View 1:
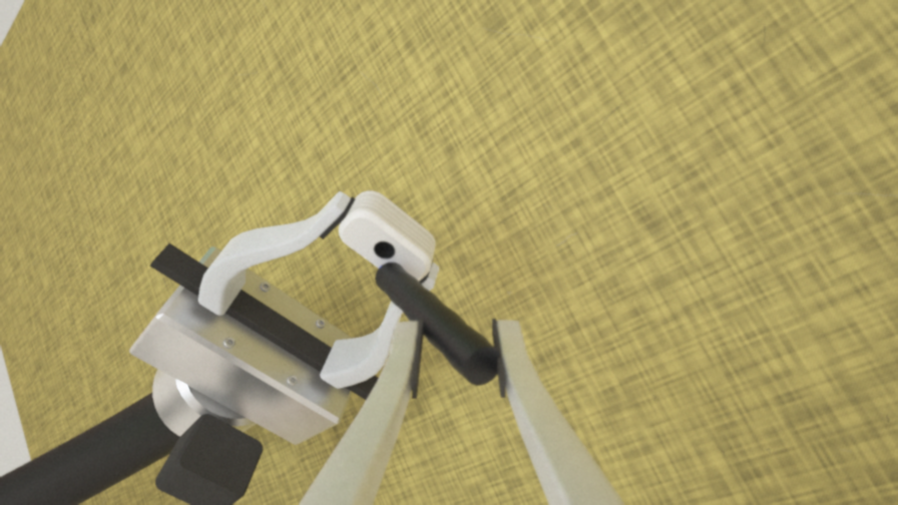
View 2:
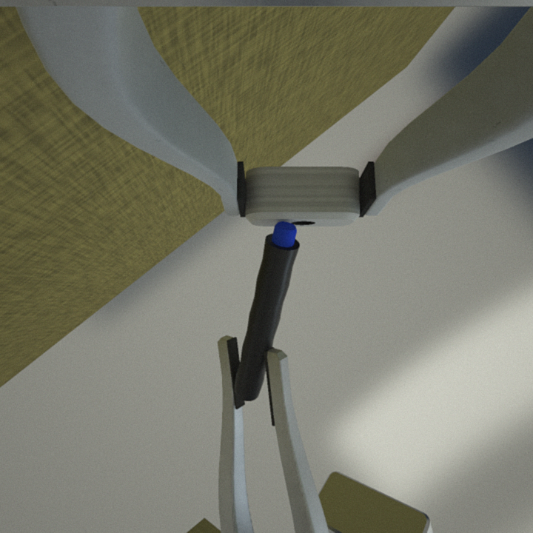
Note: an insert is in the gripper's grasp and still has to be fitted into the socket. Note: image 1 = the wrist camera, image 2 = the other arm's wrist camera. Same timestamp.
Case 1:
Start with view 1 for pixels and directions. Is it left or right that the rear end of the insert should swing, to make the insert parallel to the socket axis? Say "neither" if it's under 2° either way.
Left
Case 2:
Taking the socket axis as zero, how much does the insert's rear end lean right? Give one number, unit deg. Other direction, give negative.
23
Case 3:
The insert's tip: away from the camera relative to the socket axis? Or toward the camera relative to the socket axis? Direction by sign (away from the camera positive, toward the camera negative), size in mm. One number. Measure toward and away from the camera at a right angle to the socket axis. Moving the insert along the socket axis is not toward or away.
8.2
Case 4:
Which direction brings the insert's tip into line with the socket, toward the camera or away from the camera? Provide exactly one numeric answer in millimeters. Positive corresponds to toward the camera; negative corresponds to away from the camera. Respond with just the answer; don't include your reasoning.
8.2
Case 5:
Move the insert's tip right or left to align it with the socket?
Left
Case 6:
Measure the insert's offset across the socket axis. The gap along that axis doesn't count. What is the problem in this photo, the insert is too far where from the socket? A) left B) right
B
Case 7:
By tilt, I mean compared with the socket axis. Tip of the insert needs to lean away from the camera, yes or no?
No
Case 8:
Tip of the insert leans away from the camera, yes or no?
Yes
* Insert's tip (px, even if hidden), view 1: (385, 272)
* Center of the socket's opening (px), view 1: (384, 250)
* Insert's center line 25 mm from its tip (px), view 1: (409, 295)
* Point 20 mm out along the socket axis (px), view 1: (372, 284)
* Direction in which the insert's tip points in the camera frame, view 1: [-0.43, -0.27, 0.86]
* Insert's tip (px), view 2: (286, 225)
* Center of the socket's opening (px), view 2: (302, 223)
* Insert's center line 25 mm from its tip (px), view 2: (270, 290)
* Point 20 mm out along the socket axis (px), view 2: (303, 283)
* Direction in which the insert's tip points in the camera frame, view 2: [0.19, -0.84, -0.50]
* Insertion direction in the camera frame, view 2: [0.00, -1.00, 0.06]
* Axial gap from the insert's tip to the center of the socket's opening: 1.9 mm
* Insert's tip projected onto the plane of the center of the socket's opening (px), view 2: (286, 219)
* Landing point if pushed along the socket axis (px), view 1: (386, 268)
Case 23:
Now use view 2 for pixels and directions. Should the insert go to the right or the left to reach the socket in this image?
The right
